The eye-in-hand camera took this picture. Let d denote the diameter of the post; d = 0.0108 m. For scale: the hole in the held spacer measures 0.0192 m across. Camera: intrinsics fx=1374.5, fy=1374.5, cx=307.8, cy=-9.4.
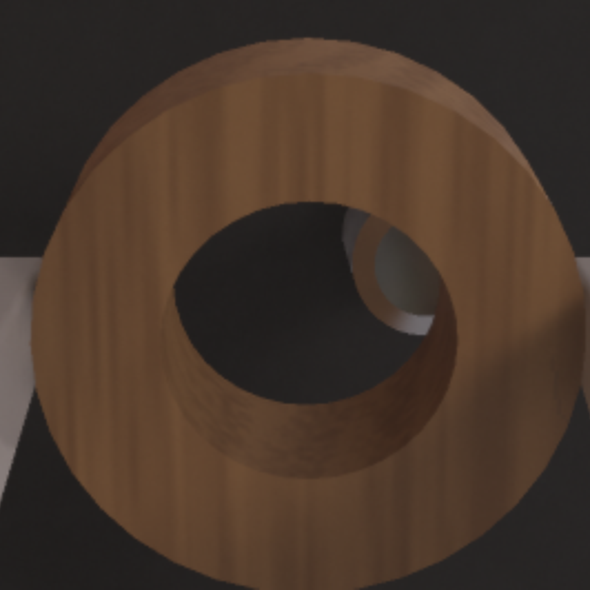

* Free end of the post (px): [424, 265]
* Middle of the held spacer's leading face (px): [306, 281]
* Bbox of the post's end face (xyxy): [375, 215, 474, 315]
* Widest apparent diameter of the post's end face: 101 px
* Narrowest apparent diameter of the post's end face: 99 px
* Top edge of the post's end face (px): [424, 214]
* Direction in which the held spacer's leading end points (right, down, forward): [-0.02, -0.19, 0.98]
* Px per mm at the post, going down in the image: 13.5

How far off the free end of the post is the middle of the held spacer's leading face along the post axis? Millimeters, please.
Unclear from nearly end-on: about 1 to 12 mm. A look from the side would settle it.
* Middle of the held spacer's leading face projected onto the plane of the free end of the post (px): [306, 273]

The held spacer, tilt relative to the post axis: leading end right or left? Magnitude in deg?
1 degree left

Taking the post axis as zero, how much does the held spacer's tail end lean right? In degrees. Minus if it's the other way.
1

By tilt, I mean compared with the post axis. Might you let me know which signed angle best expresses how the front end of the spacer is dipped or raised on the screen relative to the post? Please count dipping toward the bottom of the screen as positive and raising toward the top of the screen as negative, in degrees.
-17°

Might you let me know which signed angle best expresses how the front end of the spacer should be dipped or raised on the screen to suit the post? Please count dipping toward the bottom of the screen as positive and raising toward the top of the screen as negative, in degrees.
+17°

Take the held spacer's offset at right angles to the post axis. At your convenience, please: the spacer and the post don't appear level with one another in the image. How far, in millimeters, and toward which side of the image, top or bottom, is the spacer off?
Toward the bottom, 1 mm

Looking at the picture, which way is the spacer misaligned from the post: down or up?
Down
